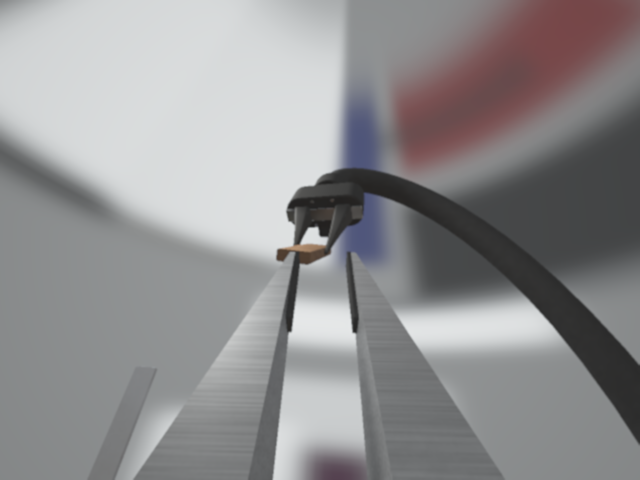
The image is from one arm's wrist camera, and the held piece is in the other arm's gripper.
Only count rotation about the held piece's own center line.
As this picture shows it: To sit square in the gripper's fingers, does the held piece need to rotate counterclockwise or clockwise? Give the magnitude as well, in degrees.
Counterclockwise, 8°
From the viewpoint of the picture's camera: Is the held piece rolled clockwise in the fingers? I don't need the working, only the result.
Yes
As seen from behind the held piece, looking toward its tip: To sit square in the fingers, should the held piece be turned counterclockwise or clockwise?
Clockwise
